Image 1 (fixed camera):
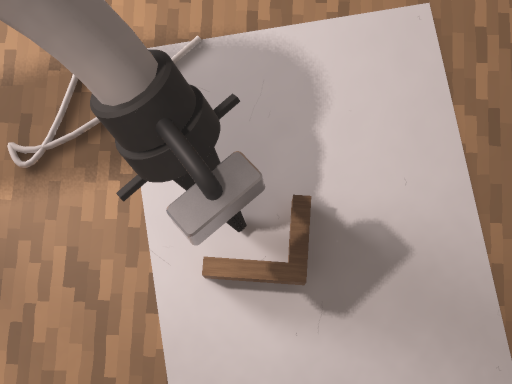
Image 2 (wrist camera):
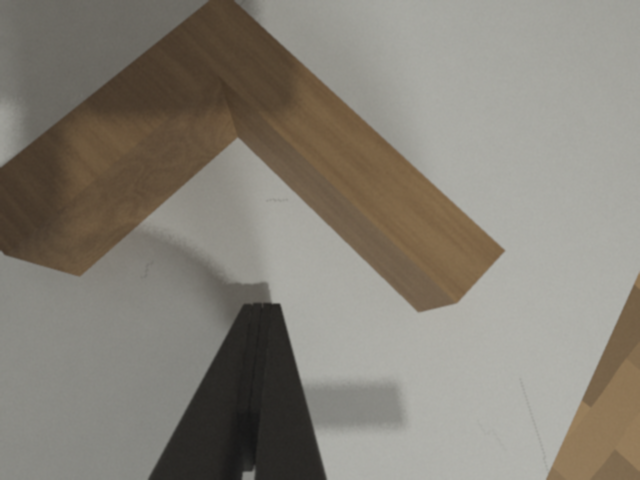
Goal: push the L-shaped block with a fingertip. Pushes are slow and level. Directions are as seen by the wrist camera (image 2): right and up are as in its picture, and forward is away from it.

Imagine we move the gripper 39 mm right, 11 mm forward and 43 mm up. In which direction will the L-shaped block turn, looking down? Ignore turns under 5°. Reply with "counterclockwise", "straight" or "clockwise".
counterclockwise
